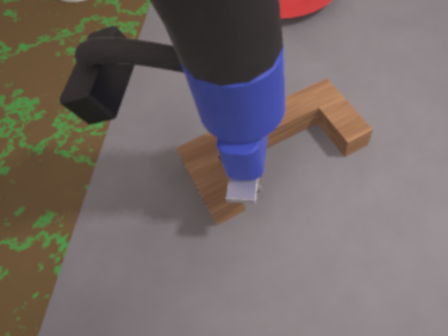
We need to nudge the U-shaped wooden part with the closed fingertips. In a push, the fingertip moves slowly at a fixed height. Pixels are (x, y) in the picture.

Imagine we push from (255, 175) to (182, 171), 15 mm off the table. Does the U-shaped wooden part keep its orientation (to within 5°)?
No.
